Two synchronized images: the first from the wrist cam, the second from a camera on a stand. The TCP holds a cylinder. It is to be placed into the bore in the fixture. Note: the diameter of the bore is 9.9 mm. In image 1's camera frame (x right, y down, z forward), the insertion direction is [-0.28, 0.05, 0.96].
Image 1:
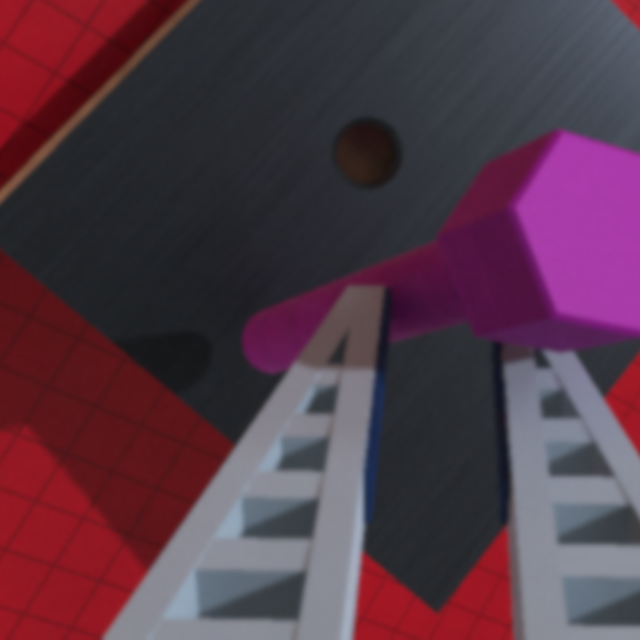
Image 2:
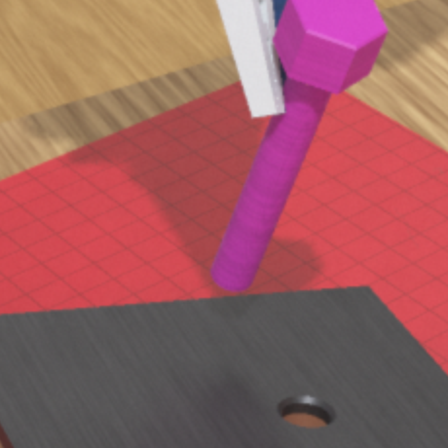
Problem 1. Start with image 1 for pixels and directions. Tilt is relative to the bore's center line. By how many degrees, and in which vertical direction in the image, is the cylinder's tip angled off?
16° down

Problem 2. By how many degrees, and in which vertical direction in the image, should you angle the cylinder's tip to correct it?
16° up

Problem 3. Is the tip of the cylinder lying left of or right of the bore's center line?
left

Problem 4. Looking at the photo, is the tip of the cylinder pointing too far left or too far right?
It's pointing too far left.

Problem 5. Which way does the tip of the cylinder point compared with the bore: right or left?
Left

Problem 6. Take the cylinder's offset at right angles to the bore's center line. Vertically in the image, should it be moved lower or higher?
Higher

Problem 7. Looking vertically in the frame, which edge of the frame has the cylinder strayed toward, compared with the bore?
The bottom edge
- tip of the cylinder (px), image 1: (272,340)
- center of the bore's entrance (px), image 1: (367,153)
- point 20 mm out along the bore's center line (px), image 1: (394,153)
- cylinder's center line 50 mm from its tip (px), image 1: (446,282)
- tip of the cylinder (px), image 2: (232,274)
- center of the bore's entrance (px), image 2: (306,411)
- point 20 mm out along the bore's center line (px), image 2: (322,324)
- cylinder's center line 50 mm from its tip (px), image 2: (299,109)
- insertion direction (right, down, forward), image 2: [-0.22, 0.90, 0.38]
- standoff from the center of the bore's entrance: 15 mm
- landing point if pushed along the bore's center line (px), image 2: (222,336)
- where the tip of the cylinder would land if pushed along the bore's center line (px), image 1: (262,324)
